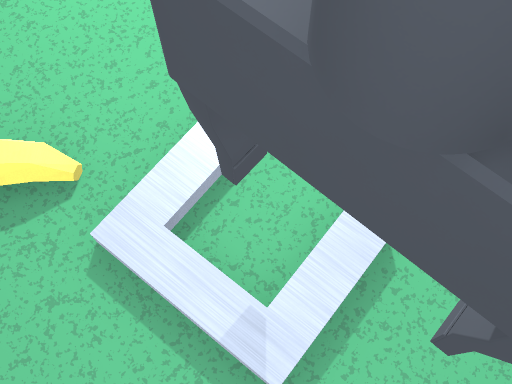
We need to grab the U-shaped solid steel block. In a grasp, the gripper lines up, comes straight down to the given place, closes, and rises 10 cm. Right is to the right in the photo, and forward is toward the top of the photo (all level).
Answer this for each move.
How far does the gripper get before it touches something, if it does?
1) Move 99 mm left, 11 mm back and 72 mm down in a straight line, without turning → About 76 mm
